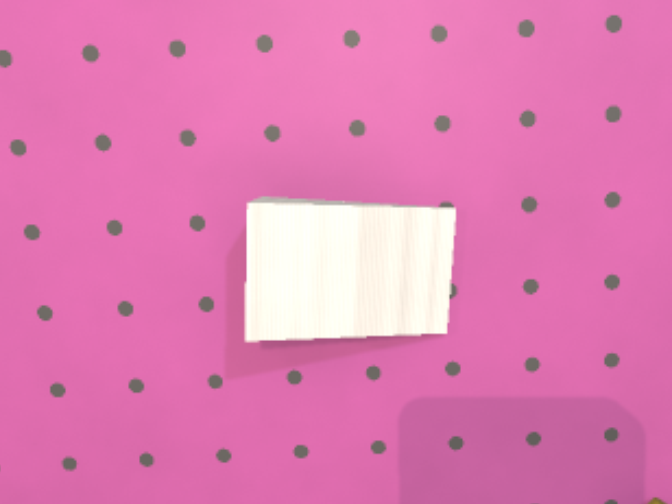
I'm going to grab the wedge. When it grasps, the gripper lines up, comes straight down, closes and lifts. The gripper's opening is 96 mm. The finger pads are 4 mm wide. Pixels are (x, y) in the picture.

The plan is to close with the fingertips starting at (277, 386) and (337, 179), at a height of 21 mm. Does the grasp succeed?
Yes
